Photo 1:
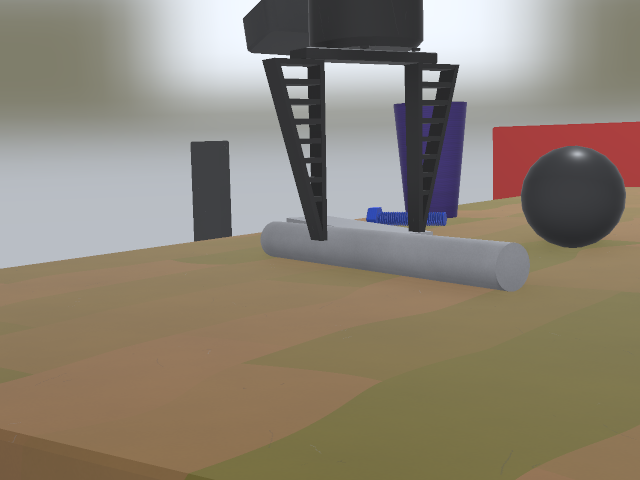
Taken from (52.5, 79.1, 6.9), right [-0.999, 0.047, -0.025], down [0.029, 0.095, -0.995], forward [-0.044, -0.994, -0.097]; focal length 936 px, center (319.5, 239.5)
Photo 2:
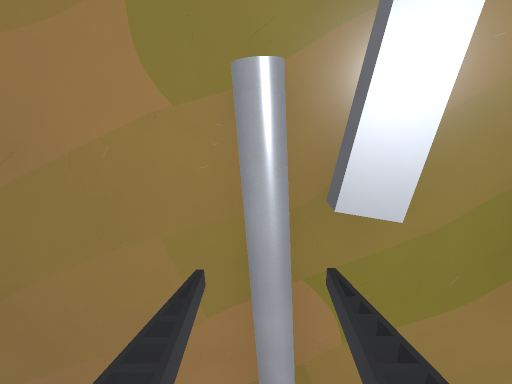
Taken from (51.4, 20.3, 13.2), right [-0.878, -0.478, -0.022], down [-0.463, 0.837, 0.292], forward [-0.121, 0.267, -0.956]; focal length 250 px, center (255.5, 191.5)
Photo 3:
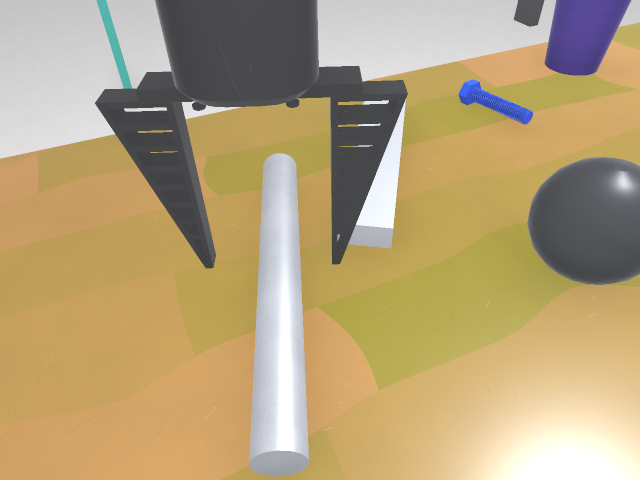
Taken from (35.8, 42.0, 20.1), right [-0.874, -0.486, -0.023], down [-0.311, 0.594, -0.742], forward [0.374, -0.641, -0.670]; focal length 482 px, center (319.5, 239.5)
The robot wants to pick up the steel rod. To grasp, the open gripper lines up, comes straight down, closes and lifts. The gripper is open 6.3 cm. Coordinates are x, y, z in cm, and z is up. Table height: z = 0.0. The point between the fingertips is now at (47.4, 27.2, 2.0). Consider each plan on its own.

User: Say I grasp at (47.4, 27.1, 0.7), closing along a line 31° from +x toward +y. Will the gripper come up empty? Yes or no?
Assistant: No

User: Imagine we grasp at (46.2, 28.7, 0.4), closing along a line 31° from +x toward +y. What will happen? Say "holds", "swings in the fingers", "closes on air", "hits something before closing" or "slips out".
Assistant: holds

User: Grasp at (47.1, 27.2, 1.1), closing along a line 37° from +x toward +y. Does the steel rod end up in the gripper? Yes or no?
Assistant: Yes

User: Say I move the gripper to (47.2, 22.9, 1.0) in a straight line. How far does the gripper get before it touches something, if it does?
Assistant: About 3.1 cm

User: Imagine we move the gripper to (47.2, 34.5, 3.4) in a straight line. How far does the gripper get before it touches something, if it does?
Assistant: All the way

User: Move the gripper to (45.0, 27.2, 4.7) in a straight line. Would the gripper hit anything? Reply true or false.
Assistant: false
